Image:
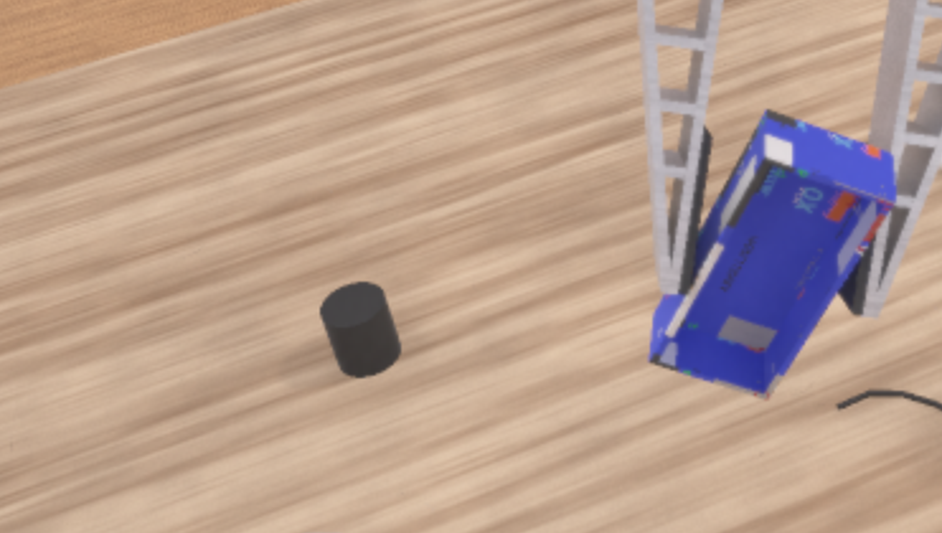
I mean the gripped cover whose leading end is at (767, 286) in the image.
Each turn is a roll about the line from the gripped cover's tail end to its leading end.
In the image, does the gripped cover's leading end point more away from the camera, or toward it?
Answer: toward

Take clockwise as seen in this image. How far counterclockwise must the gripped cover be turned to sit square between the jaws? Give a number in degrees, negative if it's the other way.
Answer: 12

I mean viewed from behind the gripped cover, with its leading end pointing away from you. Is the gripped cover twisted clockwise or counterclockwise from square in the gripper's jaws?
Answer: counterclockwise
